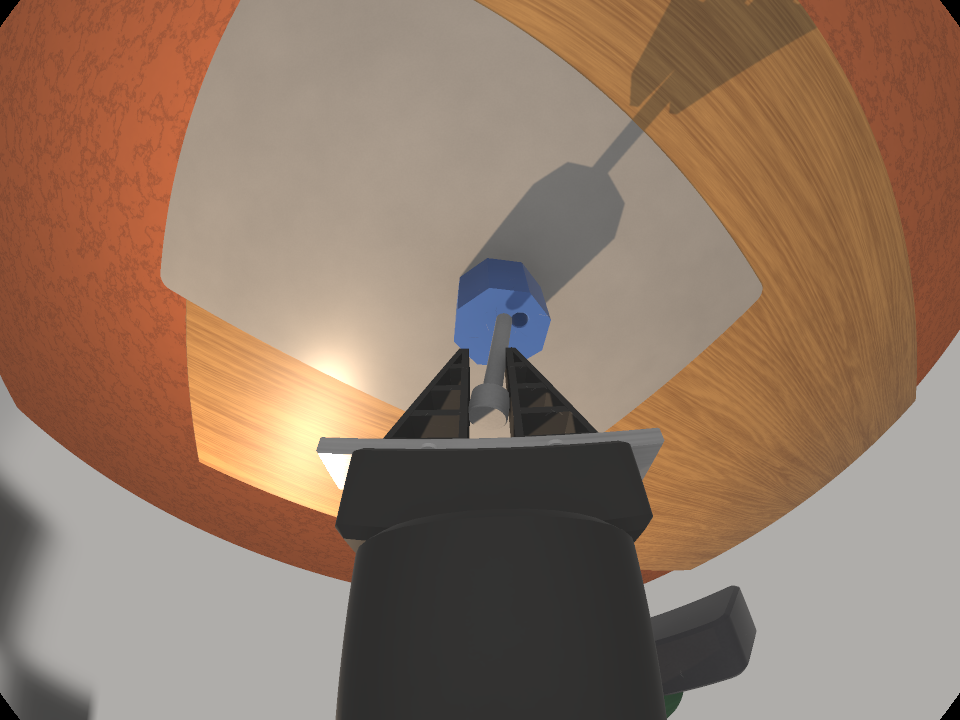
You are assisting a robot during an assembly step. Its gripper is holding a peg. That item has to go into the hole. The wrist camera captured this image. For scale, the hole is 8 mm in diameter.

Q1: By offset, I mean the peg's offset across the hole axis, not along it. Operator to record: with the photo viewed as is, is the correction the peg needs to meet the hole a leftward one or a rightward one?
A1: Rightward
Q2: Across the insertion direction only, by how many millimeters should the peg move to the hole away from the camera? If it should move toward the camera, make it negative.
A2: +4 mm
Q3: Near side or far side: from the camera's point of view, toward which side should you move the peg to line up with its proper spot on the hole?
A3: Far side
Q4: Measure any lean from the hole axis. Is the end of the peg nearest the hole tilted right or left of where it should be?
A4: right
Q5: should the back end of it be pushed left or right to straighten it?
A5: right
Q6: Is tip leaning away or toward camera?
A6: toward
